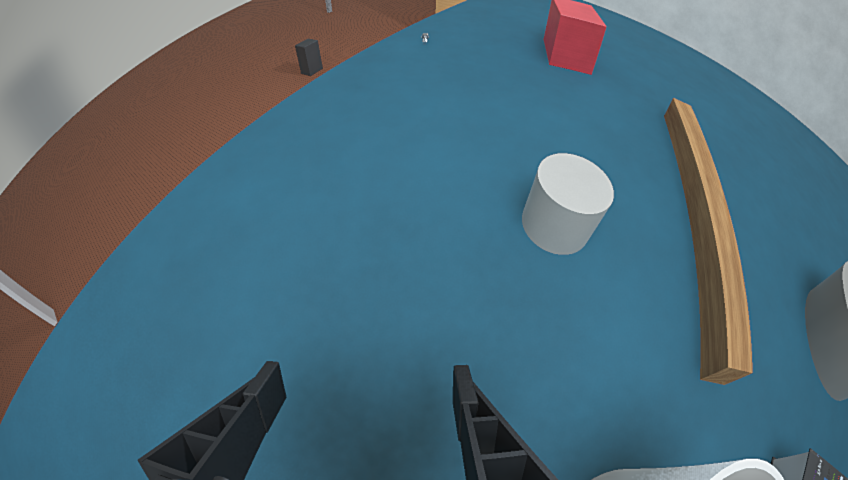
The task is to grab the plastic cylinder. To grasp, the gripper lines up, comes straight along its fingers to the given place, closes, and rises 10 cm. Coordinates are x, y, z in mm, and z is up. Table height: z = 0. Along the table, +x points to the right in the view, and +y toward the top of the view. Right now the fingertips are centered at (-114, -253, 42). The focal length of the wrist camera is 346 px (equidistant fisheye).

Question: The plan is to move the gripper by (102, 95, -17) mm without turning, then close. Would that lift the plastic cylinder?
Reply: Yes.

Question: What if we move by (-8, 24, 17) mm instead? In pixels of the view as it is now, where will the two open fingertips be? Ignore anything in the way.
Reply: (257, 302) and (431, 304)

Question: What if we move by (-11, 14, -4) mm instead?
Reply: (266, 345) and (420, 349)

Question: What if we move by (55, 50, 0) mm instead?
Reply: (432, 264) and (571, 260)

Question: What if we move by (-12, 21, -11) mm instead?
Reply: (274, 335) and (419, 339)

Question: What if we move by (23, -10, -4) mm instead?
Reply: (344, 414) and (516, 410)

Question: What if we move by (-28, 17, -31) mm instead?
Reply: (258, 352) and (383, 358)

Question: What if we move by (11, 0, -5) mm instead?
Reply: (315, 385) and (481, 385)
